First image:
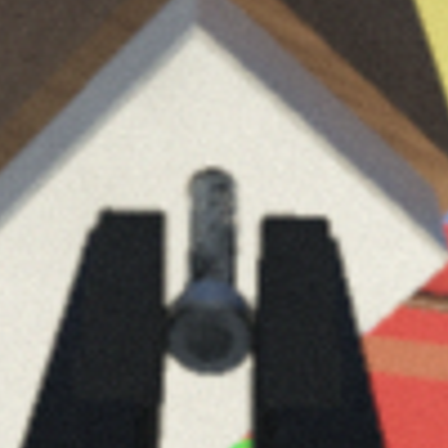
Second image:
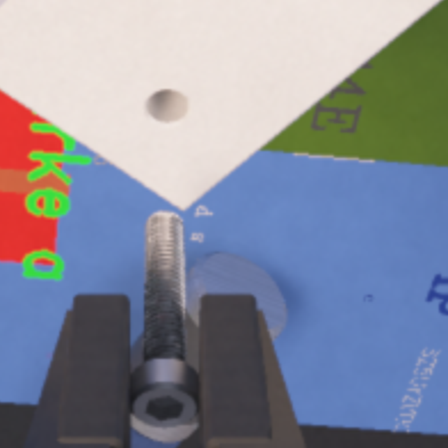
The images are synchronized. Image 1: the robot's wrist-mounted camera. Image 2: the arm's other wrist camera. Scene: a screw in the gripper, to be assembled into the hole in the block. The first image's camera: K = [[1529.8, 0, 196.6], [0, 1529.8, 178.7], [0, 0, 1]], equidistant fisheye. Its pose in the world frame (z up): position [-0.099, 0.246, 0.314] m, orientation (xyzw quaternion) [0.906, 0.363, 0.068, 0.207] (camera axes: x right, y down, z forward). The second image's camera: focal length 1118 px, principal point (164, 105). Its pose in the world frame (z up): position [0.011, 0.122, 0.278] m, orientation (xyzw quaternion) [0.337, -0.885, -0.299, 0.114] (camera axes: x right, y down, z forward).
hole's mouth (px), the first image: (211, 190)
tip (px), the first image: (214, 194)
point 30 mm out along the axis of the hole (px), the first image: (205, 327)
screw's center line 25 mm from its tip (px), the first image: (210, 320)
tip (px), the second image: (164, 224)
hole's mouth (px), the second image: (167, 108)
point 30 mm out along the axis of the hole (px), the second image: (168, 268)
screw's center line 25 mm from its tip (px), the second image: (164, 381)
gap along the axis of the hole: 15 mm
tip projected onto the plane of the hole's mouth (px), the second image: (164, 148)
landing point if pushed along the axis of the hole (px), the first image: (217, 134)
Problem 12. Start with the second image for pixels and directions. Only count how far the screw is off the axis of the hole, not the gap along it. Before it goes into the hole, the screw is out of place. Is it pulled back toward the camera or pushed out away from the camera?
Pushed out
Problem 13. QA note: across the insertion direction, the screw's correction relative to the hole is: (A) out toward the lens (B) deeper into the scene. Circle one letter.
A
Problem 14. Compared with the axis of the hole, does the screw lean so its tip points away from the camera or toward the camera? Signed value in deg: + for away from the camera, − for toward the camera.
0.0
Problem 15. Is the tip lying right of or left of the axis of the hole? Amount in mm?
0 mm
